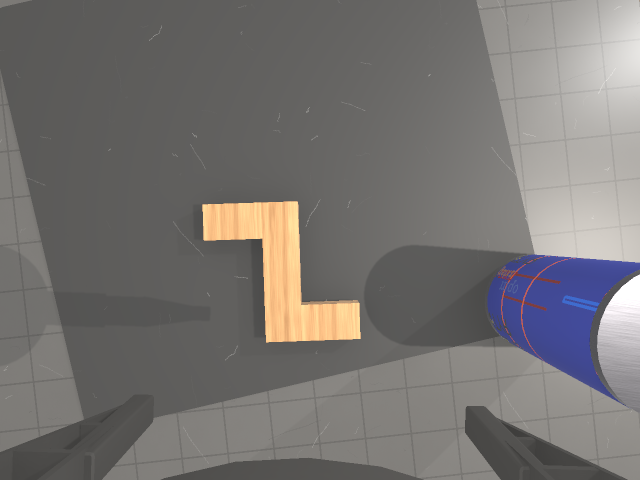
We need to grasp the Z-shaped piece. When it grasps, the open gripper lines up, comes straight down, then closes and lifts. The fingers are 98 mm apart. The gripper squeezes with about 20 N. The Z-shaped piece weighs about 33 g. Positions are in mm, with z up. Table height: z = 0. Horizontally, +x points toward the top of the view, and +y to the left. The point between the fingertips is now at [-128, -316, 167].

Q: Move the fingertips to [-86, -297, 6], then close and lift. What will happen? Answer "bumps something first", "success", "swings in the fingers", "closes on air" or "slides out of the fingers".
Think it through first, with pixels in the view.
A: Open fingertips: [213, 254] and [355, 260]
Their height above the table: 6 mm
Way in: clear.
The fingers overlap it by 7 mm from their tips.
Width at the pads: 24 mm
Once gripped, the pads press on it head-on.
Weight: about 33 g
Center of mass: [282, 271], 9 mm horizontally from the middle of where it's gripped
The pads can hold that.
Answer: success
